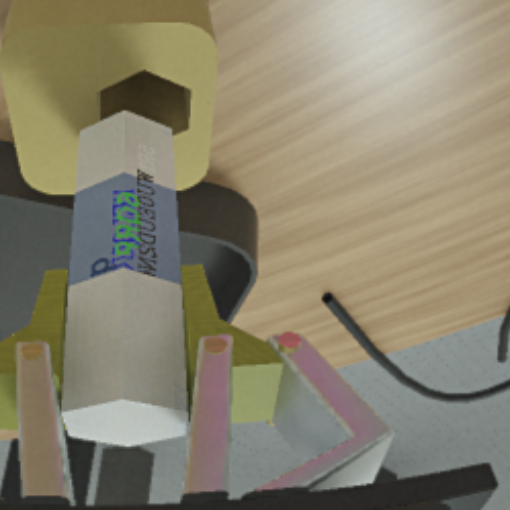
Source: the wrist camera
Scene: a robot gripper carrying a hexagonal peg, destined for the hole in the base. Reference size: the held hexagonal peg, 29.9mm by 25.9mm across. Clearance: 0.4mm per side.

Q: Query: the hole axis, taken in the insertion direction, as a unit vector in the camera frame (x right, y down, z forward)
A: [-0.02, -0.74, 0.67]
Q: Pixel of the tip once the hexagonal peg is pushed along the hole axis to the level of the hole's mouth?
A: (126, 128)
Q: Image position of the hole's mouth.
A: (144, 111)
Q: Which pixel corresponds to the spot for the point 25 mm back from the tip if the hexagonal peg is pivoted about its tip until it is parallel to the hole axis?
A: (128, 216)
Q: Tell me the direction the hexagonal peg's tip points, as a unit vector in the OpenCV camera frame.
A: [0.00, -0.74, 0.67]
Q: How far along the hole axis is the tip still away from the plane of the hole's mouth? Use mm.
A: 8.4 mm
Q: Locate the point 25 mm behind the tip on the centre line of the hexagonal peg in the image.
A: (126, 217)
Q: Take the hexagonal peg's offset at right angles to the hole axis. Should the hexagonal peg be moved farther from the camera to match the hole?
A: No
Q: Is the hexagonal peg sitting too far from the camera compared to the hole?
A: Yes
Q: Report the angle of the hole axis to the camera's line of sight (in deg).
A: 42.3
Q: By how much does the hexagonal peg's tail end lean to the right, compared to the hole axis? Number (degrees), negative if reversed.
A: -1.3
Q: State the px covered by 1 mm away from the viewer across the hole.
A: 2.6
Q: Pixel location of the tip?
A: (126, 148)
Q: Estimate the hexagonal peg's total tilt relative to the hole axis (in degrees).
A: 1.3
